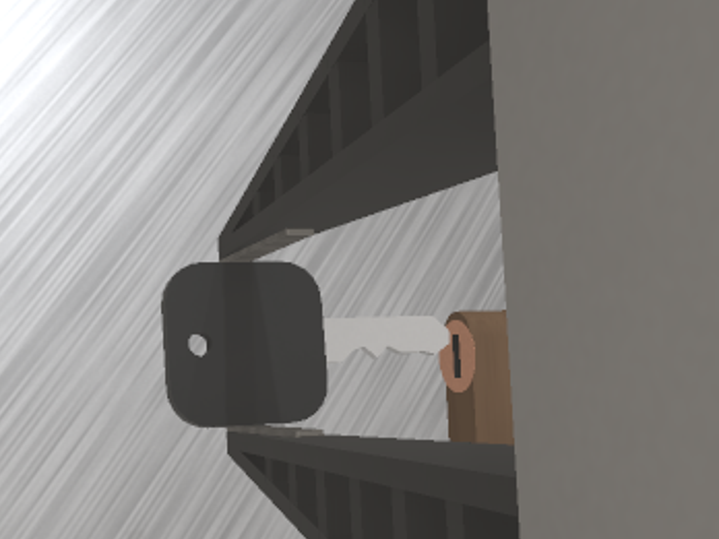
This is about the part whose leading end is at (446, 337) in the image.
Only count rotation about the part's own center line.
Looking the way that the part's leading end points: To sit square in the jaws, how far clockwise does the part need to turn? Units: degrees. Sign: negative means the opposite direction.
4.3
